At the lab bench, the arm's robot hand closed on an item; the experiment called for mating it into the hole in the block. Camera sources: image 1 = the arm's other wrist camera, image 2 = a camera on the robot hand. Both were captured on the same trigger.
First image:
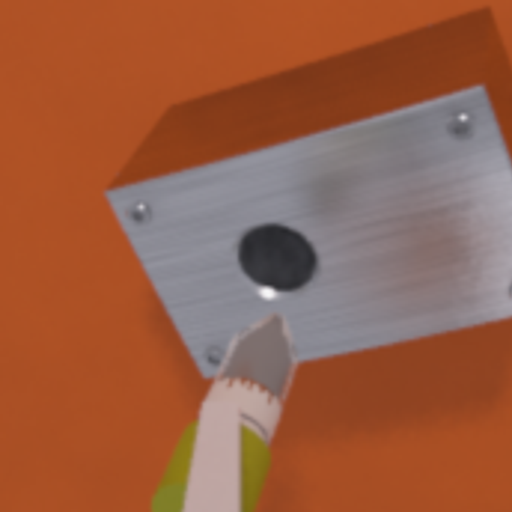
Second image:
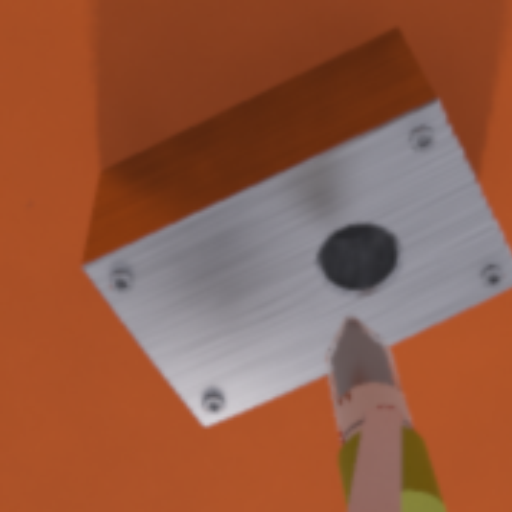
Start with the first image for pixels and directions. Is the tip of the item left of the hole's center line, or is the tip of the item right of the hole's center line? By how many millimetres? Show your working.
Tip at x=277, y=318, hole at x=275, y=262
Gap along the axis ≈ 17.4 mm
Pushed straight in, it lands at x=299, y=261
Its miss has a component of 22.0 px right
Scale that way ≈ 5.57 px/mm
Offset = 22.0 / 5.57 = 3.9 mm
Answer: right, 3.9 mm
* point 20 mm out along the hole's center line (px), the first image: x=248, y=328
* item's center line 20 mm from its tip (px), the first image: x=247, y=395
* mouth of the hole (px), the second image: x=360, y=261
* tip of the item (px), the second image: x=350, y=321
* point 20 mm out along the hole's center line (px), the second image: x=377, y=324
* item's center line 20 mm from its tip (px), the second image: x=368, y=398
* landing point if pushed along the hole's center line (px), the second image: x=336, y=267
